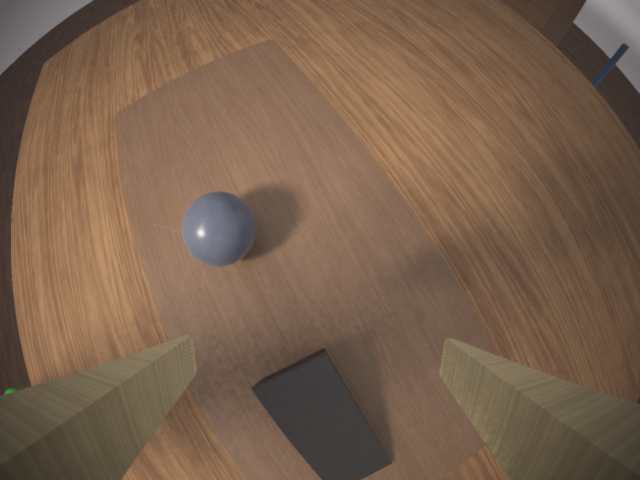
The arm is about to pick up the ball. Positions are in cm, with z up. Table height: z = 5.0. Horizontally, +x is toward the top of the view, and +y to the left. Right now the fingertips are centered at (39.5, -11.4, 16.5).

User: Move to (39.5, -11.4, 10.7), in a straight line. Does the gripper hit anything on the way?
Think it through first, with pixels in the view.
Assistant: Path of the gripper's tip: (318, 363) to (318, 350)
Height above the table: 11.5 cm to 5.7 cm
Nothing is in the way.
Answer: No
